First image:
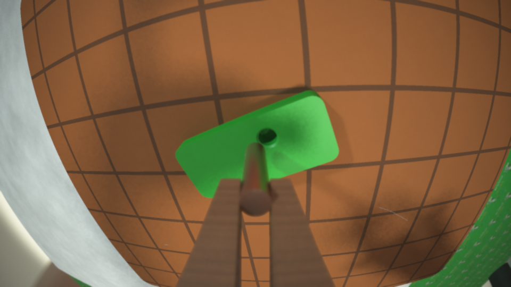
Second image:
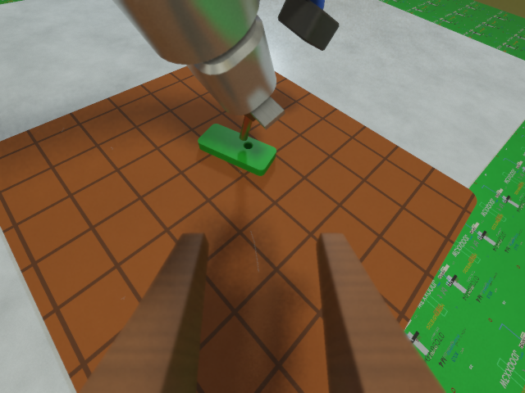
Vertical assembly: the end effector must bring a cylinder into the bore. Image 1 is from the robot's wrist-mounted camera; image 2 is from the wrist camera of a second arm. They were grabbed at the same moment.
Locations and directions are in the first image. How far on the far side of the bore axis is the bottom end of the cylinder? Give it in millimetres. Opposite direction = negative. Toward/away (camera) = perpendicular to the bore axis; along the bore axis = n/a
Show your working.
The first image: tip at [255, 151], bore at [267, 138]
The second image: tip at [243, 137], bore at [248, 145]
Let g be the gap along the axis, d the offset away from the first image's camera, and s the offset to the right in the first image
s ≈ -5.1 mm
In the first image it looks 7.3 mm out along the axis: 0.45 g + 0.89 d + 0.04 s = 7.3
In the second image it looks 8.5 mm out along the axis: 0.7 g - 0.35 d - 0.62 s = 8.5
Solving: g = 9.5 mm, d = 3.7 mm
Answer: 3.7

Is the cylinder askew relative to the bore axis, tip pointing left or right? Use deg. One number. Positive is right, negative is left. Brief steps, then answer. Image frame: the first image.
Tip at [255, 151]
30 mm back along its center line: [255, 177]
If it were straight, that would be at [248, 190]
The difference has a component of 5.5 px right
At about 2.63 px/mm, that's 5.5 / 2.63 = 2.1 mm
Its rear end leans asin(2.1 / 30) = 4° that way, so its tip points left
Answer: -4

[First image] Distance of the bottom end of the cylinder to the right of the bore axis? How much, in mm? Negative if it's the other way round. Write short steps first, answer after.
Tip at [255, 151], bore at [267, 138]
Gap along the axis ≈ 9.5 mm
Pushed straight in, it lands at [257, 142]
Its miss has a component of 9.6 px left
Scale that way ≈ 1.88 px/mm
Offset = 9.6 / 1.88 = 5.1 mm
Answer: -5.1

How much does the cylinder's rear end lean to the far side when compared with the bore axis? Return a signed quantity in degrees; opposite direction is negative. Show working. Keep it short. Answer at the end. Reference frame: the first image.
If it were straight, the cylinder would be seen about 31° from end-on
It's seen about 19° from end-on
Its rear end leans 31 - 19 = 12° to the near side, so its tip points to the far side
Answer: -12
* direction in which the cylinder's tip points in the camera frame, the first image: [0.00, -0.28, 0.96]
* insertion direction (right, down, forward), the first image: [0.10, -0.47, 0.88]
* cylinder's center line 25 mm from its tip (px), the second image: [248, 120]
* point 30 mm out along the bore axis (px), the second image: [248, 125]
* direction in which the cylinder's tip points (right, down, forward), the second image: [-0.27, 0.55, 0.79]
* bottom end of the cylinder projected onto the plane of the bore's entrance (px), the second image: [243, 143]
